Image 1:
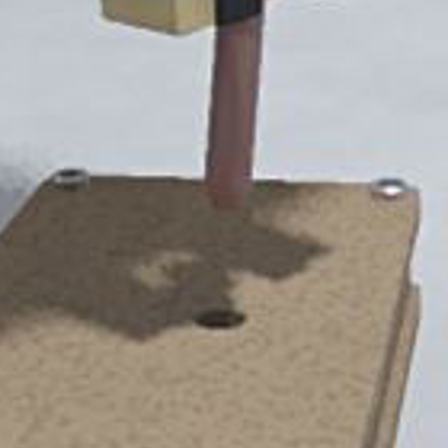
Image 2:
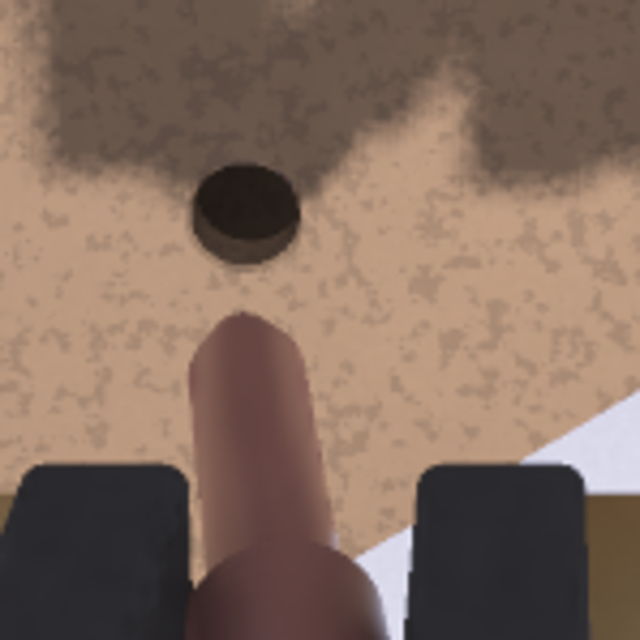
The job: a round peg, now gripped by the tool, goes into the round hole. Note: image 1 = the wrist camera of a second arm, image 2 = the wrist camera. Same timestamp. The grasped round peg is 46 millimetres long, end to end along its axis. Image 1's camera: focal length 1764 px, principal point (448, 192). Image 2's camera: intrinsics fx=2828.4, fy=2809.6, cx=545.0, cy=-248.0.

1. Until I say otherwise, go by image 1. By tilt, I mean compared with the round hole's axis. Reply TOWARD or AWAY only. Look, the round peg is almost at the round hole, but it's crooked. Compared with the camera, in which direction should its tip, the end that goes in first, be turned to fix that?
AWAY

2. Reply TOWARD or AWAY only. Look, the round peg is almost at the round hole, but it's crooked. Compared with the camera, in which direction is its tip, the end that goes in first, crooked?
TOWARD

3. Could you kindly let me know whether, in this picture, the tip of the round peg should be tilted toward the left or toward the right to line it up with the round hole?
The tip should be tilted toward the right.

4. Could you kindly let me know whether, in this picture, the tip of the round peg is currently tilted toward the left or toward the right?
The tip is tilted toward the left.

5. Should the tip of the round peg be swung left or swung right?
It should be swung right.

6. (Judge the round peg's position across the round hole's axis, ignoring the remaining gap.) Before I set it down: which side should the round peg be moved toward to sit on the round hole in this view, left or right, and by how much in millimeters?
Left, 1.4 millimeters

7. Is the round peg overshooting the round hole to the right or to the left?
right

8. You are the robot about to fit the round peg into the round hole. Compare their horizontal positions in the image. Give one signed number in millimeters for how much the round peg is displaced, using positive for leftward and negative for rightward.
-1.4 mm
